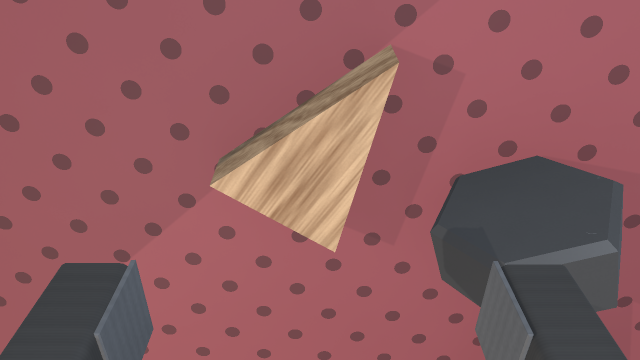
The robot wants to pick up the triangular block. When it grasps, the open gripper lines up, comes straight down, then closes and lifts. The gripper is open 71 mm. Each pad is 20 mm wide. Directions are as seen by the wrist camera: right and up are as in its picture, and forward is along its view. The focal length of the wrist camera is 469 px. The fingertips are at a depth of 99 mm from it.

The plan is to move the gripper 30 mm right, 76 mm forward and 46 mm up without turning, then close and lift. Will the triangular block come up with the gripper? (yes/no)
no

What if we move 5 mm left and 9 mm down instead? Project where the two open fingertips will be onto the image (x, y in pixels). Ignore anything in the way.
(121, 338) and (458, 338)

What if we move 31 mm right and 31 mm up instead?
(294, 146) and (630, 148)
